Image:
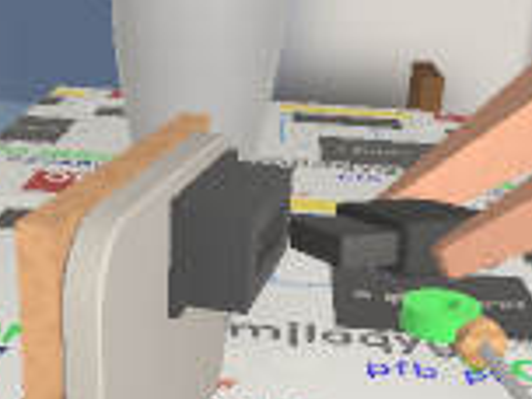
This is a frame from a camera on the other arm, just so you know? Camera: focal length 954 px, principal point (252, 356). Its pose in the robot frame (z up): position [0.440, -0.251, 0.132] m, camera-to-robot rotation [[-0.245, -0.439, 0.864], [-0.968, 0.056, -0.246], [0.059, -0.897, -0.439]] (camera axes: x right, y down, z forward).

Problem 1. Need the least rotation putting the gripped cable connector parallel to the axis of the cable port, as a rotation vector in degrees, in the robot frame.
[1, 0, -34]

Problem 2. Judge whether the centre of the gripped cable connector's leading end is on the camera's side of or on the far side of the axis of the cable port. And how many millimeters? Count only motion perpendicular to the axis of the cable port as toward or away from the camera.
Unclear from this view: probably between 9.0 mm to the camera's side and 7.0 mm to the far side. A closer look or another angle would help.

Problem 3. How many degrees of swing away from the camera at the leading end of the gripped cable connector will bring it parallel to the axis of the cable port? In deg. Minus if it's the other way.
32

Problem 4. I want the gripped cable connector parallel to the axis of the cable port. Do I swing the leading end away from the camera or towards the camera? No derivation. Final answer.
Away

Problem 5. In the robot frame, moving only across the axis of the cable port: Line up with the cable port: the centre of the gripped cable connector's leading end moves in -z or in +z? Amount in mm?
+z, 0.2 mm

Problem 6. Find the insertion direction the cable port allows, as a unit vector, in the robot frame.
[0.46, 0.89, 0.00]

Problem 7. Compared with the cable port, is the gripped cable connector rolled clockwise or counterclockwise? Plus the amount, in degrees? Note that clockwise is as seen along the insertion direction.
Clockwise, 10°

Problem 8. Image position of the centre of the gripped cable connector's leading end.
(313, 242)

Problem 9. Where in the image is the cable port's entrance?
(272, 236)

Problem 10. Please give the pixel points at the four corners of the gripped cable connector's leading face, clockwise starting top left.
(288, 218), (341, 236), (341, 269), (288, 247)

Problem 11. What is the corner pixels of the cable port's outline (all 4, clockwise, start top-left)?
(286, 201), (283, 233), (256, 274), (258, 239)

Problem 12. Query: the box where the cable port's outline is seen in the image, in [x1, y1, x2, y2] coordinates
[256, 201, 286, 274]

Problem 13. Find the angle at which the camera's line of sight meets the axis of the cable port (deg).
80°

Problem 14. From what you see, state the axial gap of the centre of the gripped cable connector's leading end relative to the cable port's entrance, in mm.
8.4 mm

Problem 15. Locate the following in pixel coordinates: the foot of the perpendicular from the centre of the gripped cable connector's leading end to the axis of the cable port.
(313, 241)

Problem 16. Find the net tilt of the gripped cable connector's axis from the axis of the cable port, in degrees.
34°
